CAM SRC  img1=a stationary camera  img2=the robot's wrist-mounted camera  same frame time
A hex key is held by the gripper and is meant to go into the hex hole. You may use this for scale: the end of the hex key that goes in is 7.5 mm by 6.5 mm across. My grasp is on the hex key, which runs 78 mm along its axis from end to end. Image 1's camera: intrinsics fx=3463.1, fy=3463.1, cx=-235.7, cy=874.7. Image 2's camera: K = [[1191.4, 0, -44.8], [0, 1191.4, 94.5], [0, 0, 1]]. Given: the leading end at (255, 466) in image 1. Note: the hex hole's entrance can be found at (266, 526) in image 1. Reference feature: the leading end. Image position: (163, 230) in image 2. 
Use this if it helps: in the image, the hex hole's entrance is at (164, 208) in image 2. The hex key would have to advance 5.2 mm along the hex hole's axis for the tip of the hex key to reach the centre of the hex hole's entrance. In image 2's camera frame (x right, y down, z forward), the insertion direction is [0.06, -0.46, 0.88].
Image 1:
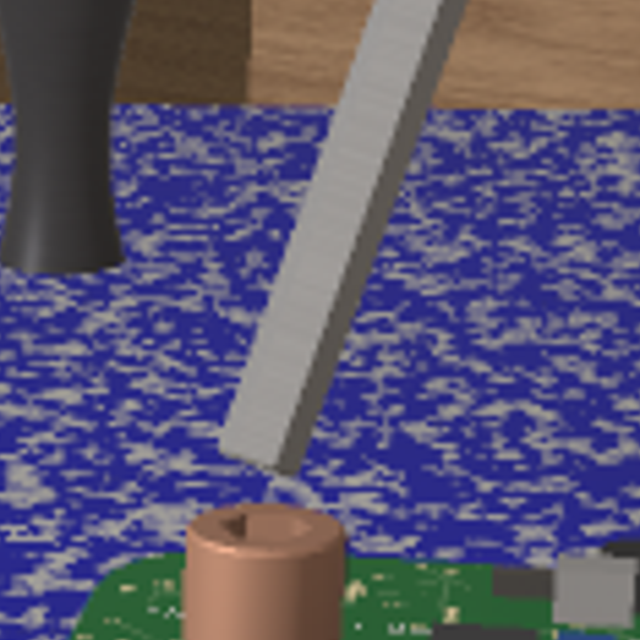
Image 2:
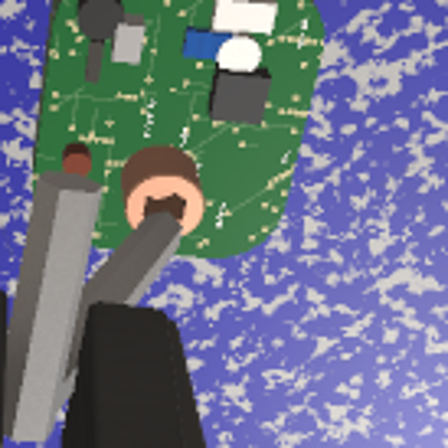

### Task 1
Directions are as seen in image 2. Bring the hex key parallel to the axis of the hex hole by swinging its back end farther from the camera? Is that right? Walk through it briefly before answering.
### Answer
Leading end at (163, 230)
50 mm back along its center line: (84, 327)
If it were straight, that would be at (198, 441)
The difference has a component of 103.6 px closer to the camera
At about 5.88 px/mm, that's 103.6 / 5.88 = 17.6 mm
Its back end leans asin(17.6 / 50) = 21° that way, so its leading end points farther from the camera
So: Yes
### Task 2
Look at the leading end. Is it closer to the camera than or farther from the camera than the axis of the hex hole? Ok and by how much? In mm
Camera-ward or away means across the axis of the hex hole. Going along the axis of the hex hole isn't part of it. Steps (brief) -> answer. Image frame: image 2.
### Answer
Image 2: leading end at (163, 230), hex hole at (164, 208)
Image 1: leading end at (255, 466), hex hole at (266, 526)
Let g be the gap along the axis, d the offset away from image 2's camera, and s the offset to the right in image 2
s ≈ -0.9 mm
In image 2 it looks 3.7 mm out along the axis: 0.55 g + 0.84 d = 3.7
In image 1 it looks 5.2 mm out along the axis: 0.95 g - 0.06 d - 0.31 s = 5.2
Solving: g = 5.2 mm, d = 1.0 mm
So: 1.0 mm farther
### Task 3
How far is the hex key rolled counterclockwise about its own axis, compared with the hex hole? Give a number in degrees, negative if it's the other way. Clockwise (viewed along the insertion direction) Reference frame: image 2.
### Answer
-2
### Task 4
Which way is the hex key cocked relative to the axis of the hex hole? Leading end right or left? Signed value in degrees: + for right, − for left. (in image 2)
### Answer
+14
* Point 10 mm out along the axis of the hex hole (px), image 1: (270, 415)
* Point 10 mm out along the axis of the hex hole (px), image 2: (170, 241)
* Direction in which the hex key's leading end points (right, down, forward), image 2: [0.37, -0.15, 0.92]
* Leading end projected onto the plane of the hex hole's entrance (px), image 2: (160, 213)
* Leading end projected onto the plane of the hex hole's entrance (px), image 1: (253, 523)
